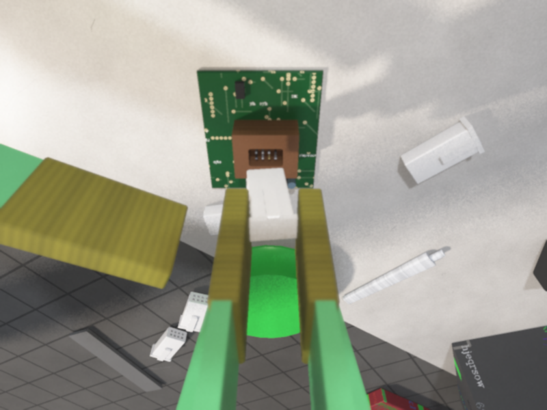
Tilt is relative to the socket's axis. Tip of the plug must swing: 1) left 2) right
2
